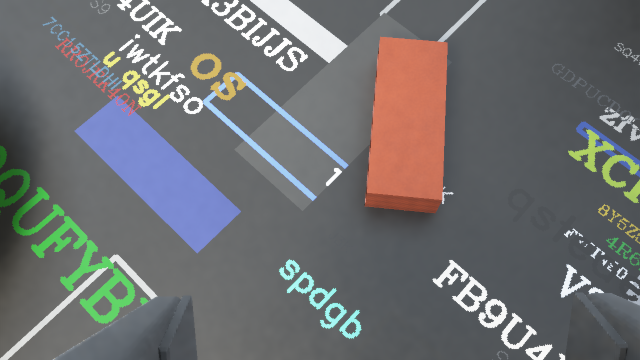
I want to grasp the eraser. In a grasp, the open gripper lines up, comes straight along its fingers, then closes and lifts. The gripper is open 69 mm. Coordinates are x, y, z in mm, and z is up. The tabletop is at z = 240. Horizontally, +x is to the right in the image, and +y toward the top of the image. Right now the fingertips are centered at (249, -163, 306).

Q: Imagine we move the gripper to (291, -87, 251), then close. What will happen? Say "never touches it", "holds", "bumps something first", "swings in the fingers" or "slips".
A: bumps something first

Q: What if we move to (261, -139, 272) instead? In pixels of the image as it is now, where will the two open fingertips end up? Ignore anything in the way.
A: (279, 258) and (549, 255)

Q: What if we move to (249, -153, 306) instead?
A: (199, 287) and (559, 284)

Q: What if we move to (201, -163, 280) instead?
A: (8, 351) and (310, 348)

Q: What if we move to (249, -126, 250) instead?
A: (245, 233) and (475, 231)
